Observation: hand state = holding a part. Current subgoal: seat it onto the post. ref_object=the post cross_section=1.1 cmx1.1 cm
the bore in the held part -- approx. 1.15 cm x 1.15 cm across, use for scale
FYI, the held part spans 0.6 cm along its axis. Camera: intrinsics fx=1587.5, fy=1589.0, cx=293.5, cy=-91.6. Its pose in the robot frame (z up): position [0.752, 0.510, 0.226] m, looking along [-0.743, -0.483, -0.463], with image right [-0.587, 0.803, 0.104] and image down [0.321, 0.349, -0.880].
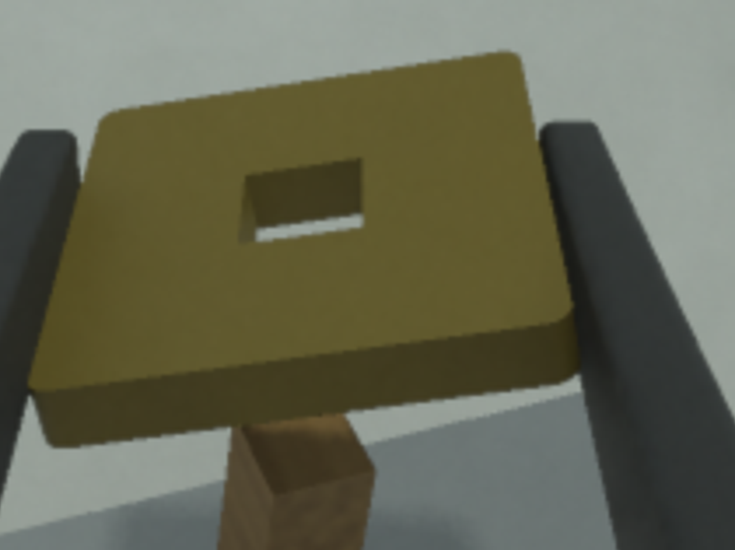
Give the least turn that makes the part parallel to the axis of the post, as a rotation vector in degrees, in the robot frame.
[-17, -6, 0]

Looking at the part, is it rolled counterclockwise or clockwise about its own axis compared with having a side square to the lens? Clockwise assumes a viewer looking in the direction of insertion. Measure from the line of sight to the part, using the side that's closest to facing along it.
Clockwise

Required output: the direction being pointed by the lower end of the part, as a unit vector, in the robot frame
[-0.10, 0.28, -0.95]

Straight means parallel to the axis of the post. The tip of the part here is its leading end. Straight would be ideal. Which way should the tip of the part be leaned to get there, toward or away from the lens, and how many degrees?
Away from the lens, 3.2°

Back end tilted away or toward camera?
away

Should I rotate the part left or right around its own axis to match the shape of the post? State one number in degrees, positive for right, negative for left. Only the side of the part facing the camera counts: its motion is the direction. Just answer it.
24.2

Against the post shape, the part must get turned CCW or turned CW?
CCW

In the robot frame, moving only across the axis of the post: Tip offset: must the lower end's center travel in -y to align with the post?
No

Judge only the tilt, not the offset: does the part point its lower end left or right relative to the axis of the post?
Right

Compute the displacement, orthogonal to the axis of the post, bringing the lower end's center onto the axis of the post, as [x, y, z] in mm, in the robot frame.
[1.3, 2.6, 0.0]

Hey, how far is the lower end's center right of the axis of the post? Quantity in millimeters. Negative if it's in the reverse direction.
-2

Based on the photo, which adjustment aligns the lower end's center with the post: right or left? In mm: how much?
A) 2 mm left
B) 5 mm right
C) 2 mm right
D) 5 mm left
C

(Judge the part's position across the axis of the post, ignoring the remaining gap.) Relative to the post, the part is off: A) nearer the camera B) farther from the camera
B
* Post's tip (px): [303, 441]
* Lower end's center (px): [313, 256]
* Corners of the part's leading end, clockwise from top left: [114, 161], [527, 100], [585, 384], [40, 455]
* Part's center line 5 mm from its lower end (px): [304, 212]
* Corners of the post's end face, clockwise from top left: [232, 413], [332, 390], [376, 470], [273, 496]
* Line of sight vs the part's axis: 55.5°
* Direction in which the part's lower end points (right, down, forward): [0.19, 0.91, 0.38]
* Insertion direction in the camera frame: [-0.10, 0.88, 0.46]
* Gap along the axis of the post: 21 mm
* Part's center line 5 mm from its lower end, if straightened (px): [319, 214]
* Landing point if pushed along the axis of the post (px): [290, 420]
